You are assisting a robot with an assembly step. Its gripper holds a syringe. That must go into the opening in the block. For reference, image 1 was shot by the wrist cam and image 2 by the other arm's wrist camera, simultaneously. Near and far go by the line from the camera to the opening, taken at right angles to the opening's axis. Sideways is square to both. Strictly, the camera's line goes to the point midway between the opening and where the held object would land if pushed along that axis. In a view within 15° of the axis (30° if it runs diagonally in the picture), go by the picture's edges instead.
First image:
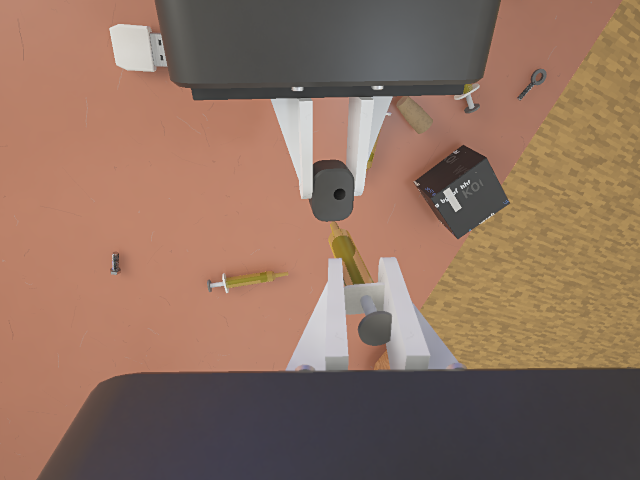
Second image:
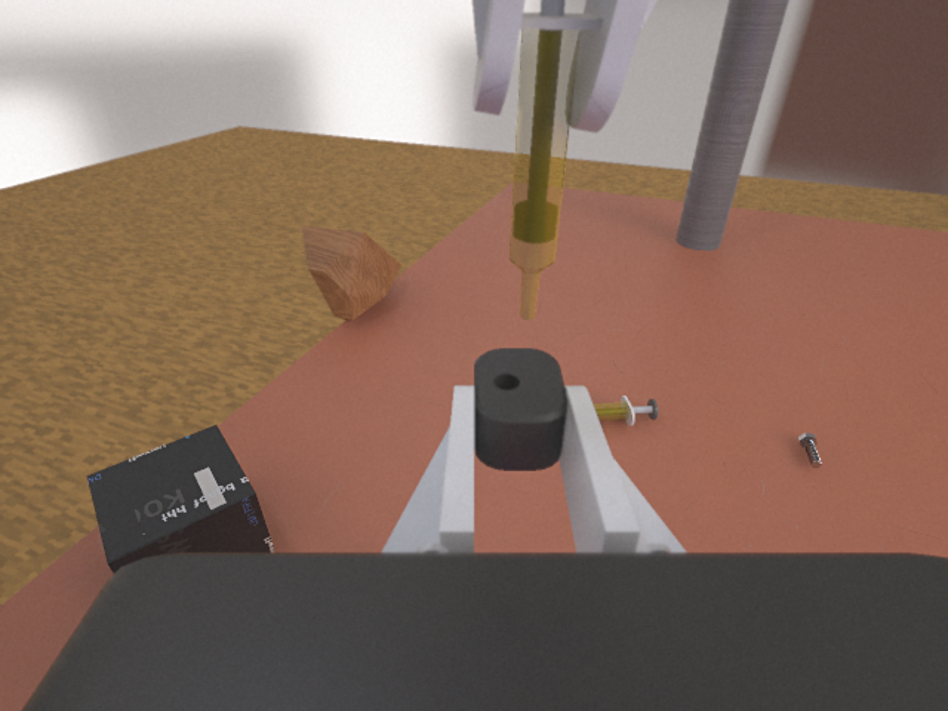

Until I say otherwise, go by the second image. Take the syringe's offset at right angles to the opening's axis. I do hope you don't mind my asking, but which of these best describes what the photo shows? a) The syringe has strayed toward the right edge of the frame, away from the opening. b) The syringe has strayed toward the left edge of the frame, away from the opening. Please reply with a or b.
a
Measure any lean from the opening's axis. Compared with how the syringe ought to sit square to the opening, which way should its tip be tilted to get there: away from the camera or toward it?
Toward it
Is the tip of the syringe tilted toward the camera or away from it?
away
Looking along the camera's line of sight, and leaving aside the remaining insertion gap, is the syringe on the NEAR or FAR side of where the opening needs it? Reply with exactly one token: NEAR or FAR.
FAR
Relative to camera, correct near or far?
Near
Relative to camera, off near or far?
Far
